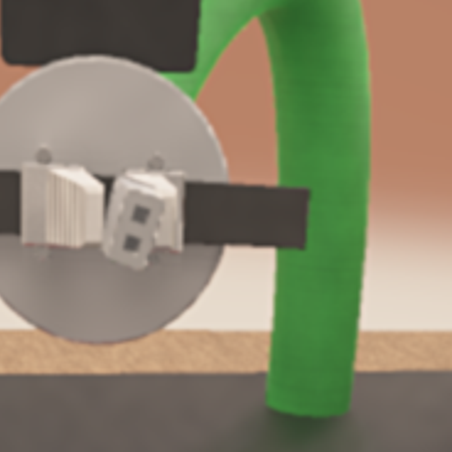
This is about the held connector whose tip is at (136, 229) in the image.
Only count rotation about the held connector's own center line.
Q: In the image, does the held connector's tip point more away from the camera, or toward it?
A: toward
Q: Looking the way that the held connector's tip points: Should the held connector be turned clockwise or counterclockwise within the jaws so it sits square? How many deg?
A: 14.9° clockwise
